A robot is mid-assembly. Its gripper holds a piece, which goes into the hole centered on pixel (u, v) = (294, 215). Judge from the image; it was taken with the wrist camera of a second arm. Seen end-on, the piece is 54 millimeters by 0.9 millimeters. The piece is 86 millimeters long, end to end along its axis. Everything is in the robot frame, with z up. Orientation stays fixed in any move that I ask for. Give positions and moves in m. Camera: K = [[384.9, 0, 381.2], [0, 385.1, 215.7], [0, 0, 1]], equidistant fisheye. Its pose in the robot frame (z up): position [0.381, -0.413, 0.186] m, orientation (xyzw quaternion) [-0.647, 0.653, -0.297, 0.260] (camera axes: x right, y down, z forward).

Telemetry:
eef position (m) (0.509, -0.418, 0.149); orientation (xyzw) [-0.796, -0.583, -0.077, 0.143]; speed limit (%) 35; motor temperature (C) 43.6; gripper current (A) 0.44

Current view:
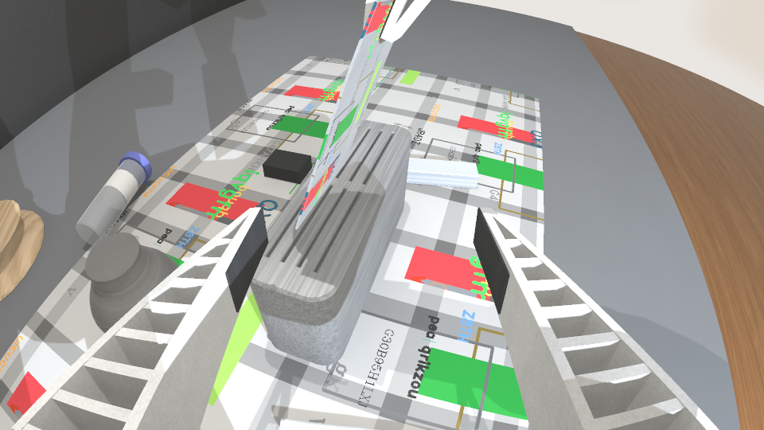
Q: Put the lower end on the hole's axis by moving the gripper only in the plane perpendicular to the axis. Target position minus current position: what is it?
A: (0.006, 0.015, 0.000)
